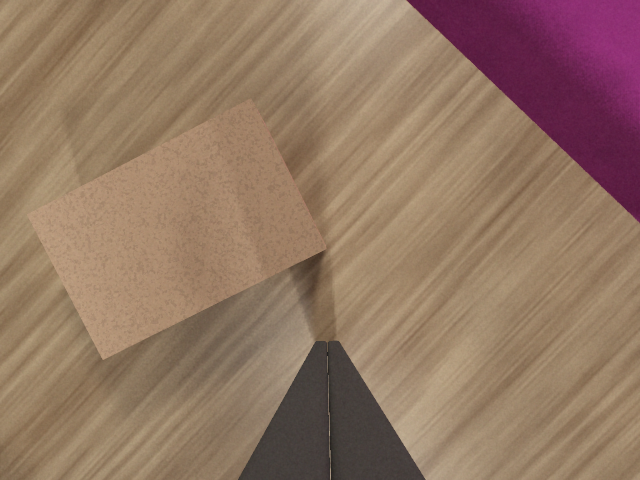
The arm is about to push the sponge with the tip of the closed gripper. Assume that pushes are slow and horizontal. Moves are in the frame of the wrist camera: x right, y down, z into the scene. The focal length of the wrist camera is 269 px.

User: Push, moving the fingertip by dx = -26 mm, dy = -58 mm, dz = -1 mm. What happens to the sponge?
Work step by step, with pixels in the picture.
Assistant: The push goes from (327, 351) to (275, 234).
In the picture, it goes mostly up.
The center of mass is at (192, 231). Projected to the push's height, it's at (203, 231).
The push's line passes right of the center of mass.
Pushing up, right of the center of mass, turns it counterclockwise.
Answer: It slides, and turns counterclockwise by about 20° (seen from above).
